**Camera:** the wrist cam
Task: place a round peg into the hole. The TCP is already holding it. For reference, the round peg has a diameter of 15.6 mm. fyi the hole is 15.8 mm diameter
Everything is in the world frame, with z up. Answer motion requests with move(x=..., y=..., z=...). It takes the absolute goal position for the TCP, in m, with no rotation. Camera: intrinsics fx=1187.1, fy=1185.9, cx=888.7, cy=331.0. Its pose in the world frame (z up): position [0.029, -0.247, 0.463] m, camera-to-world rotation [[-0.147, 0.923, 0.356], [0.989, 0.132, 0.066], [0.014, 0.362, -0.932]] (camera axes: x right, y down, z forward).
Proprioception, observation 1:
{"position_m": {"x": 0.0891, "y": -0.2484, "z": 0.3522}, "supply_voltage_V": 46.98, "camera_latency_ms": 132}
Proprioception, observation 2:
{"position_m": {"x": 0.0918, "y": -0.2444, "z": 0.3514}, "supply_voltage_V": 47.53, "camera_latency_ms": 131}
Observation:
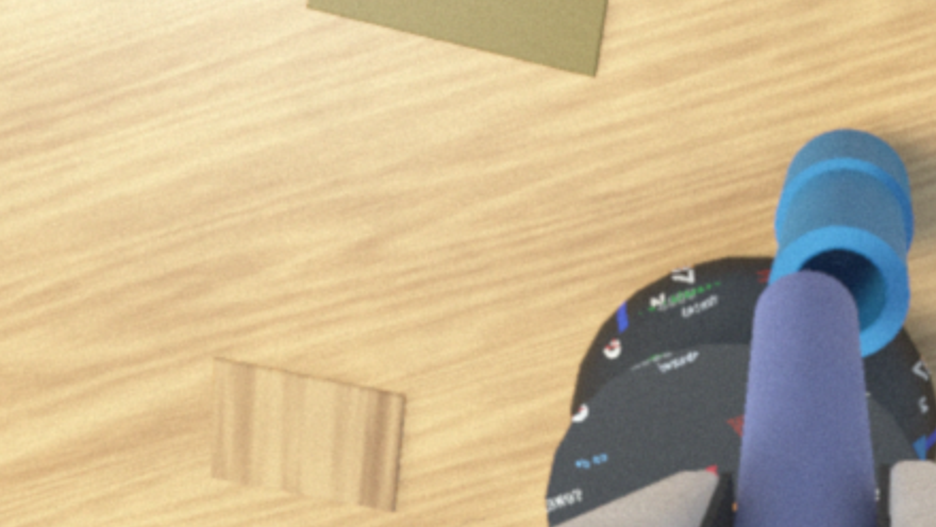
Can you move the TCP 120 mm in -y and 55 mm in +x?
move(x=0.1468, y=-0.3644, z=0.3514)

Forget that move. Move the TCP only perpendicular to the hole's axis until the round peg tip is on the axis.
move(x=0.0938, y=-0.2395, z=0.3514)

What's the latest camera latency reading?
131 ms
